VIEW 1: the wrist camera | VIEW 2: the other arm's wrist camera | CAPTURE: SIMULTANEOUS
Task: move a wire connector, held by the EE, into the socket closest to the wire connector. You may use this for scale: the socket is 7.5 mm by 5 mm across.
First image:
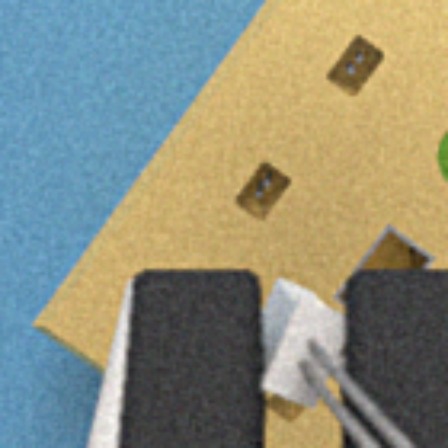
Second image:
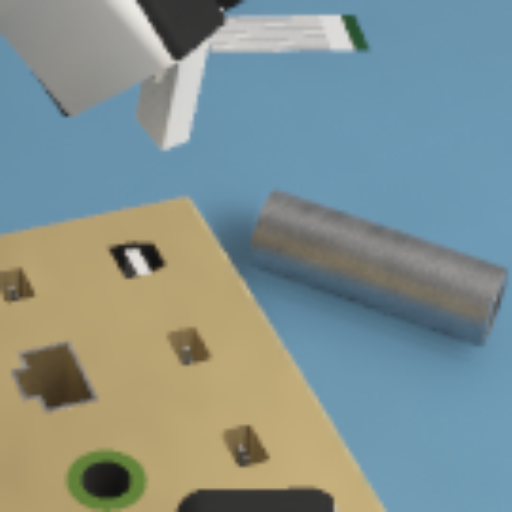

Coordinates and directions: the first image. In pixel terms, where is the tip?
[283, 315]

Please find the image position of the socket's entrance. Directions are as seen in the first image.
[262, 191]

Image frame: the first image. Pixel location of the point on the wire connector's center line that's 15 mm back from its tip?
[297, 336]

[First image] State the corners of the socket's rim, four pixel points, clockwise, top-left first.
[264, 159], [293, 180], [261, 222], [232, 202]

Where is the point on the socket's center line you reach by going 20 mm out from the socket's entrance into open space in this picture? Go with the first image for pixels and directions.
[256, 225]

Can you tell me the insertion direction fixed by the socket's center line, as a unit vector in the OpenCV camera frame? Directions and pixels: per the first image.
[0.01, -0.18, 0.98]

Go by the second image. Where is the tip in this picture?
[161, 129]

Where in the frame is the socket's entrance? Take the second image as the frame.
[188, 346]

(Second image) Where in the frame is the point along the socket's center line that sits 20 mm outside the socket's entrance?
[197, 246]

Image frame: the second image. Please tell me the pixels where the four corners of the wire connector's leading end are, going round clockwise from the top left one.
[133, 118], [161, 108], [189, 141], [161, 152]

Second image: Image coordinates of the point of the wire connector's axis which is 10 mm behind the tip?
[171, 77]

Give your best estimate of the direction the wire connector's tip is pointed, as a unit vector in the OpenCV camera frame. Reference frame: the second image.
[0.00, 0.57, 0.82]

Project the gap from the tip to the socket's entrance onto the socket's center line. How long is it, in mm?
41.0 mm

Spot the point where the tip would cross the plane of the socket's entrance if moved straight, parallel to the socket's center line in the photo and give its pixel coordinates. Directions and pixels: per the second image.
[148, 347]

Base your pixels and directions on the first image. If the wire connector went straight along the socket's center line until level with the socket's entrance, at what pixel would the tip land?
[290, 225]

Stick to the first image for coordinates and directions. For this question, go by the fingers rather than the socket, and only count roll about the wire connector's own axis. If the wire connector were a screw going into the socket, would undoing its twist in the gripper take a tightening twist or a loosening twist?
It would take a loosening twist of 24 degrees.

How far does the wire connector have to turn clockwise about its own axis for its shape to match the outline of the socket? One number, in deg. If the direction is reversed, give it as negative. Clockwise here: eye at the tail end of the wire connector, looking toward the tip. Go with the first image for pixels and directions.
12

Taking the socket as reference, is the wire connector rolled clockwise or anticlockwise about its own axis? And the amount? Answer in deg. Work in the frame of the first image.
Anticlockwise, 12°

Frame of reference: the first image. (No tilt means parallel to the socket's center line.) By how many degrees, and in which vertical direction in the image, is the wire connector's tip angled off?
10° down

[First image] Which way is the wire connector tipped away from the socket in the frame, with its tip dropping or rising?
dropping

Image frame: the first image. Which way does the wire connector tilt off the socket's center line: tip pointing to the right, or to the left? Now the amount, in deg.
Left, 6°

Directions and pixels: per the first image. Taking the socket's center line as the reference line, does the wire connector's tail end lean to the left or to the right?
Right

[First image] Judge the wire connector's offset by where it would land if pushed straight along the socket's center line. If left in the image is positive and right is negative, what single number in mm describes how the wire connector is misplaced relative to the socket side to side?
-3.9 mm

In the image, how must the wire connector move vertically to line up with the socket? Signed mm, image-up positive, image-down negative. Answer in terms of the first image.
+4.8 mm

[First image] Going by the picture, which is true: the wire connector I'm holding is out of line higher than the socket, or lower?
lower
